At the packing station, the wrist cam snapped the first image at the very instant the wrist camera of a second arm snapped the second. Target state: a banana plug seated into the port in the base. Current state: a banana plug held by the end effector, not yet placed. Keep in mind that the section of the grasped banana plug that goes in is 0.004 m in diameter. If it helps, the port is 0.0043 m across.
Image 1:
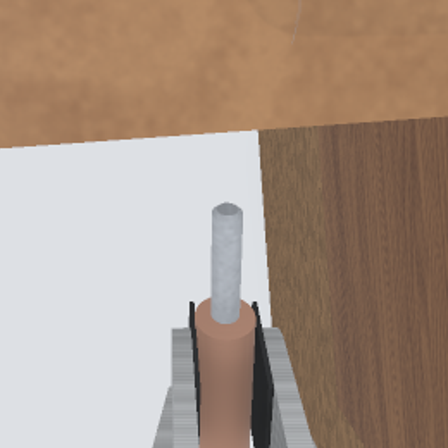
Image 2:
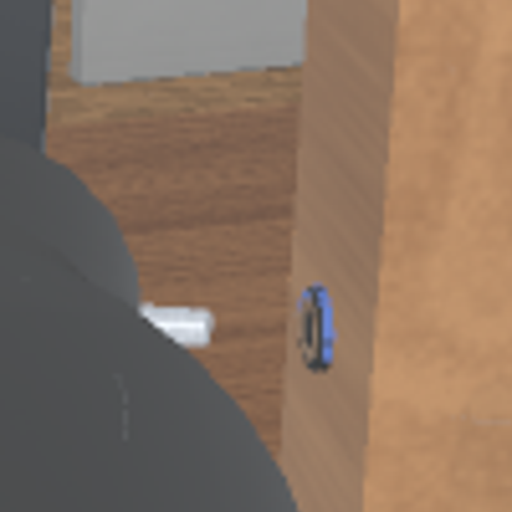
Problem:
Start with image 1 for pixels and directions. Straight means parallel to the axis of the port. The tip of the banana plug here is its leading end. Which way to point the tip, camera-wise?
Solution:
Away from the camera.
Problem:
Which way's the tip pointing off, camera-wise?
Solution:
Toward the camera.
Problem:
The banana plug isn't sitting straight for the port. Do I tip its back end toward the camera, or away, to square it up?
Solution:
Toward
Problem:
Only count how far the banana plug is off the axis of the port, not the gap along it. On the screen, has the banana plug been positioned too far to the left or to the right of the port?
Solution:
It has been positioned too far to the left.
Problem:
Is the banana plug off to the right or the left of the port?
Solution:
It's off to the left.
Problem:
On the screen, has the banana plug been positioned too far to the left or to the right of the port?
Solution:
It has been positioned too far to the left.
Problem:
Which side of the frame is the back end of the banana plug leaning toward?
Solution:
Left
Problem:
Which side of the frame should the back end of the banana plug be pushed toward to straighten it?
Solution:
Right
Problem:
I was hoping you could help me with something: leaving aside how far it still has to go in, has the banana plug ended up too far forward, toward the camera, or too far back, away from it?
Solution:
forward
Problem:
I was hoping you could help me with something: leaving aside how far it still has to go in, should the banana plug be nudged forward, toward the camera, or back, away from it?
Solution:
back
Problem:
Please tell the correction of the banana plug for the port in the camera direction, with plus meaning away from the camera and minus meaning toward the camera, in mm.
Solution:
+6 mm
